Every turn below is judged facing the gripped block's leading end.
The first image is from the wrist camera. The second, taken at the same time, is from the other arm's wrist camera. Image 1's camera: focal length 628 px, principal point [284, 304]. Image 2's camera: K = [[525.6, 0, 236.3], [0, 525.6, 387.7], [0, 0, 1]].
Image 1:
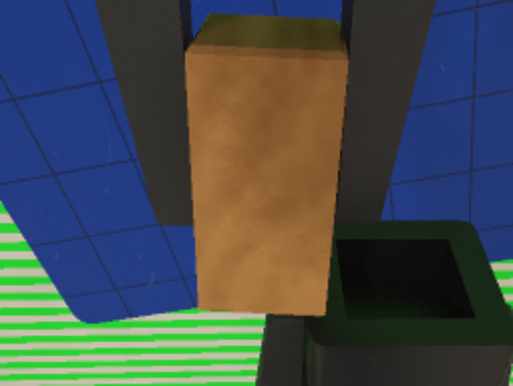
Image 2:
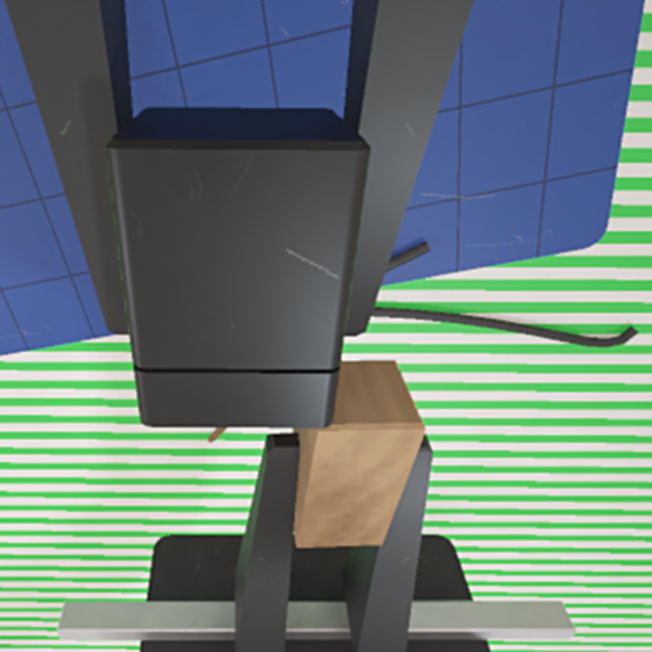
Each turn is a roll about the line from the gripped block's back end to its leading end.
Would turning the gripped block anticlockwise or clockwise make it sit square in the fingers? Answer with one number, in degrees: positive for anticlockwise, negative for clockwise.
-3.3
